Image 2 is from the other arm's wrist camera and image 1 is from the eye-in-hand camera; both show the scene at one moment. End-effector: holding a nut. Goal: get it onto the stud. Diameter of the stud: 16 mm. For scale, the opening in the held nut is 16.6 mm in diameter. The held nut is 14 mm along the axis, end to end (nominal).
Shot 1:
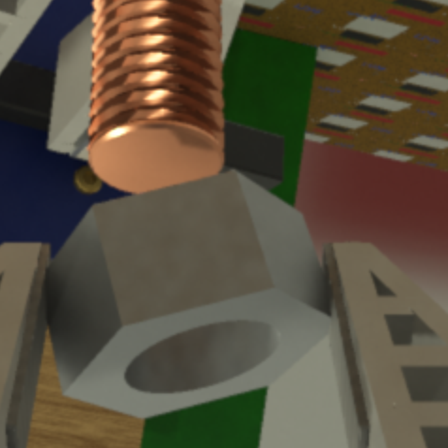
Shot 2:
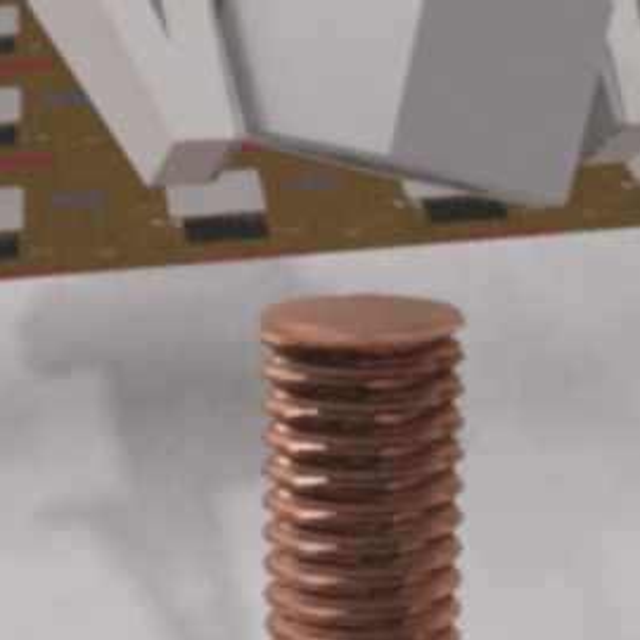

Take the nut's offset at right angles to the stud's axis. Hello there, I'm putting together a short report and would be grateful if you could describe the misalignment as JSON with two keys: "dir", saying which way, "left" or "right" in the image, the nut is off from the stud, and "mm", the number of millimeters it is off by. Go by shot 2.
{"dir": "right", "mm": 1.5}

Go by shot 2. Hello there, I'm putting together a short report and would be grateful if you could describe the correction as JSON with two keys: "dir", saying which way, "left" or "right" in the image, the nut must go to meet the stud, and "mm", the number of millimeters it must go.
{"dir": "left", "mm": 1.5}

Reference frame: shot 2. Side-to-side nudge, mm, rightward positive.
-1.5 mm

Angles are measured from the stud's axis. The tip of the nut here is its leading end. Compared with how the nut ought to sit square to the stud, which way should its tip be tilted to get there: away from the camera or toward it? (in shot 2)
Away from the camera

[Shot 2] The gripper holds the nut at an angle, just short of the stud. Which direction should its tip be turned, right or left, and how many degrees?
Right, 12.7 degrees

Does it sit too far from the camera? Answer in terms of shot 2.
Yes.

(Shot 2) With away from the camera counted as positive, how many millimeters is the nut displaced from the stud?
0.7 mm
